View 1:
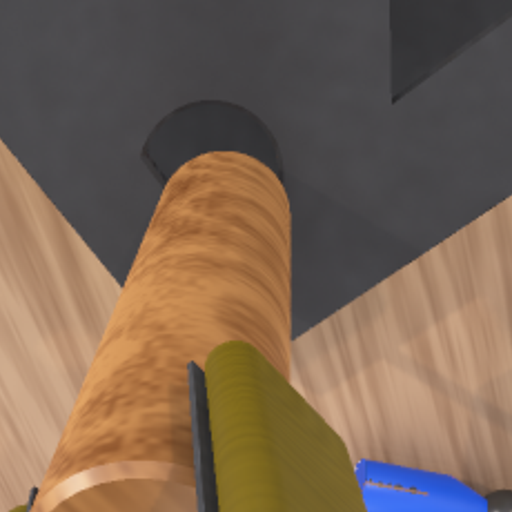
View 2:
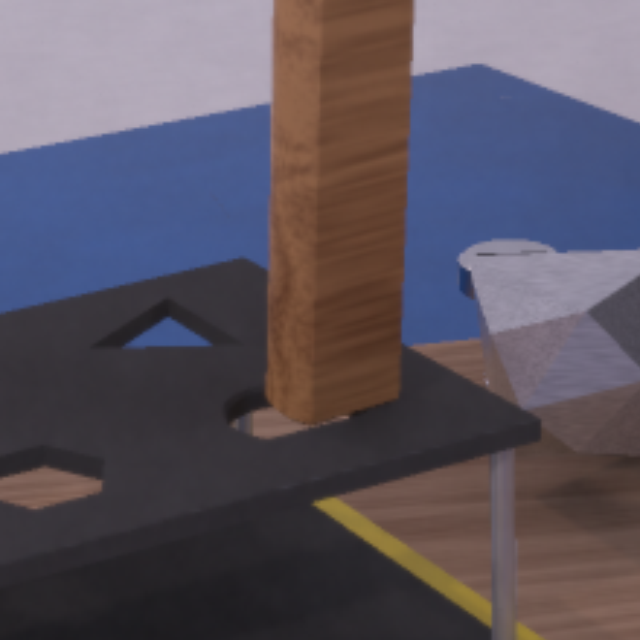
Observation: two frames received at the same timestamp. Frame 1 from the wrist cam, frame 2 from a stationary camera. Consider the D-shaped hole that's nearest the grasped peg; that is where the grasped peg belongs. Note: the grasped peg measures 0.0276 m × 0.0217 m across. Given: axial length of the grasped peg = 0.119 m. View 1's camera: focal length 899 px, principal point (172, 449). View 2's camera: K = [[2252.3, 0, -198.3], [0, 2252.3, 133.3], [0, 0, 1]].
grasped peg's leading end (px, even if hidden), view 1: (224, 216)
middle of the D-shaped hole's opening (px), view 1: (210, 177)
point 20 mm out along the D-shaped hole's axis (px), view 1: (208, 200)
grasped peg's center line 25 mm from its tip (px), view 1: (215, 258)
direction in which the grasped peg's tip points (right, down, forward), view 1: [0.11, -0.53, 0.84]
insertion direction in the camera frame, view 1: [0.05, -0.48, 0.88]
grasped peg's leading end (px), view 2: (332, 400)
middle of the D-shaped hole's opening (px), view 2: (293, 410)
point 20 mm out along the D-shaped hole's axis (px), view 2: (290, 323)
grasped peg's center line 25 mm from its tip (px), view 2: (335, 294)
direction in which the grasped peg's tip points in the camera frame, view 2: [0.06, 0.93, 0.35]
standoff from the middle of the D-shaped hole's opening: 0.001 m
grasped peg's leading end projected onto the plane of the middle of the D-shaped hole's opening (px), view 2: (332, 406)
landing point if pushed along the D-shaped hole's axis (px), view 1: (224, 215)
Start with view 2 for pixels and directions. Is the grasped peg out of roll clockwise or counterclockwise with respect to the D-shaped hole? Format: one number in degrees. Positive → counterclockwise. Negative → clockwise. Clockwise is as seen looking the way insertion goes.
+4
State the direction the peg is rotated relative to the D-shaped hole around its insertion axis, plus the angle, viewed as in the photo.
counterclockwise, 4°
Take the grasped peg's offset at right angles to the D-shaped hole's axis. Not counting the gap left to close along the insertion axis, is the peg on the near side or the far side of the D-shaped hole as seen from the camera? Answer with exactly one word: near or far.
far
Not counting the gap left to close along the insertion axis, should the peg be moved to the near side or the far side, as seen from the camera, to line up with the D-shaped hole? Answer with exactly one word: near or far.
near
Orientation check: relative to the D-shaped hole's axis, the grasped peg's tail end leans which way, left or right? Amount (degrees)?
3° right
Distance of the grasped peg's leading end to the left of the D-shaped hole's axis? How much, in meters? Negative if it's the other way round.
-0.008
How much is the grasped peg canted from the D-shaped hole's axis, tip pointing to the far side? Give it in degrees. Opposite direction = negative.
+4
